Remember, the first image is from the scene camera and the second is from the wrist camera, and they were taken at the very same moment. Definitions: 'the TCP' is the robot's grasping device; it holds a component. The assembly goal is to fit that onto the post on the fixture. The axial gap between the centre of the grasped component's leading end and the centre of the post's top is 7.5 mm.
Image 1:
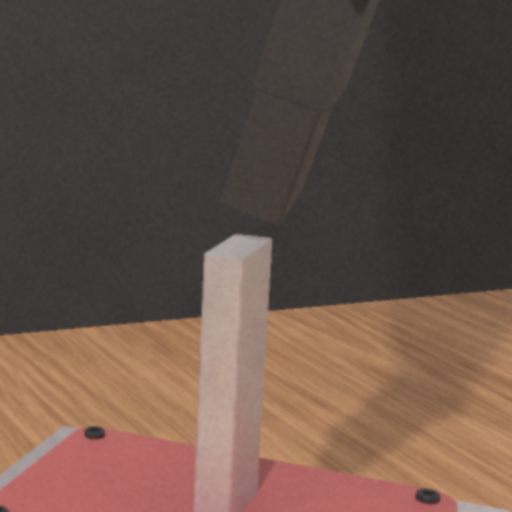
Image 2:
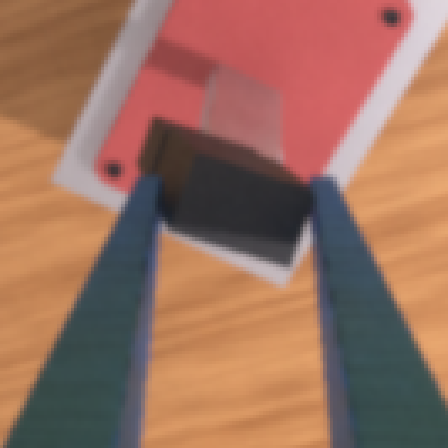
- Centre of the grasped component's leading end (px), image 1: [262, 196]
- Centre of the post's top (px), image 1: [239, 246]
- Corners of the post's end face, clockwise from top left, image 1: [202, 254], [235, 234], [273, 238], [242, 259]
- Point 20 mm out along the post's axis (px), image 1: [244, 133]
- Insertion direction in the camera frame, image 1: [-0.01, 0.97, 0.26]
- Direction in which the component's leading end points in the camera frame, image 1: [-0.23, 0.86, 0.46]
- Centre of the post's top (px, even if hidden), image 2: [237, 166]
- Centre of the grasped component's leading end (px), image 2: [195, 157]
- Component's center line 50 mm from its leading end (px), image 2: [242, 210]
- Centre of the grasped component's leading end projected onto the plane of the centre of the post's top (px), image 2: [198, 143]
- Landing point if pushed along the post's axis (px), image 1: [259, 236]

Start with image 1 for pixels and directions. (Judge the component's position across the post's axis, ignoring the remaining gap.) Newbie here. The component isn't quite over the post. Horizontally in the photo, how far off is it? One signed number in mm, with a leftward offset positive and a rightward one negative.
-3.6 mm

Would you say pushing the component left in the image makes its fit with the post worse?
No

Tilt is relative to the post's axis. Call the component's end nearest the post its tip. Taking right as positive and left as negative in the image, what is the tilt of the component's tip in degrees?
-15°

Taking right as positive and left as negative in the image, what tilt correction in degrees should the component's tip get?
15°

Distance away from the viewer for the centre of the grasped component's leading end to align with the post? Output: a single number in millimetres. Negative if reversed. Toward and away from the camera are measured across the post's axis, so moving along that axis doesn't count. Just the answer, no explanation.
-9.1

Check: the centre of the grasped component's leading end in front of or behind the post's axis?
Behind

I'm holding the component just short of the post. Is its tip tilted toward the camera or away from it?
Away from the camera.

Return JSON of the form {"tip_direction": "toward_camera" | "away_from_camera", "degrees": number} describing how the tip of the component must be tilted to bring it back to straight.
{"tip_direction": "toward_camera", "degrees": 11}

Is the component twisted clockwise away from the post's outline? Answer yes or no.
No

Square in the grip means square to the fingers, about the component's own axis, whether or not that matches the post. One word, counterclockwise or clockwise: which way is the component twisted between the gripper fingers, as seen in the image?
clockwise

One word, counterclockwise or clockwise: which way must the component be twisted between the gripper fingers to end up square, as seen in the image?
counterclockwise
